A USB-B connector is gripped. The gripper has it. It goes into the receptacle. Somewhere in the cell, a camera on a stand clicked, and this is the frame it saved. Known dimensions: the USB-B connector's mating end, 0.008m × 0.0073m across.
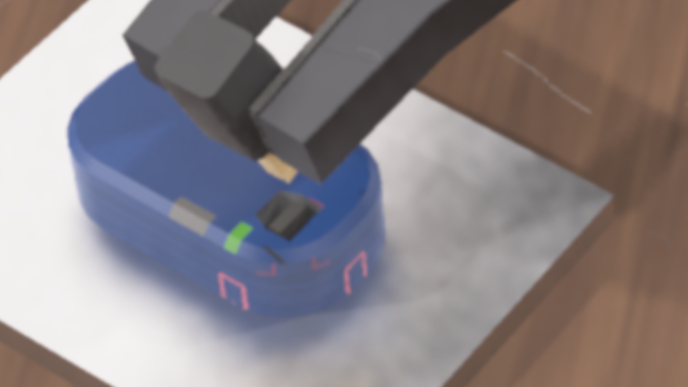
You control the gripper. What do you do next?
Tilt the USB-B connector's top 19.4° right and 8.6° away from the camera, pivoting on its bottom. Roll it 3.0° counterclockwise, as seen from its top. Move the USB-B connector 1.2 mm left and 1.2 mm toward the camera. Then push it straight in.
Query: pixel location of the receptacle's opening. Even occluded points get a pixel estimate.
[286, 213]
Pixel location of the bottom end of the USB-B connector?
[287, 153]
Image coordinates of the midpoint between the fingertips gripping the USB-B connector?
[221, 109]
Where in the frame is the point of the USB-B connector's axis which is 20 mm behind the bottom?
[234, 89]
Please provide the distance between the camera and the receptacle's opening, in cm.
49.2 cm
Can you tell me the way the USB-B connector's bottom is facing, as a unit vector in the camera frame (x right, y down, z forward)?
[0.25, 0.47, 0.85]
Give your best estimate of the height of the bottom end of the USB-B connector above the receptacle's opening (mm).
12.6
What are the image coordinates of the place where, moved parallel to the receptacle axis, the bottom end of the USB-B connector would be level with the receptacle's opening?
[293, 206]
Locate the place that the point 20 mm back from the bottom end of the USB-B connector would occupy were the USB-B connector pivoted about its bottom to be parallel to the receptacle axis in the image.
[277, 64]
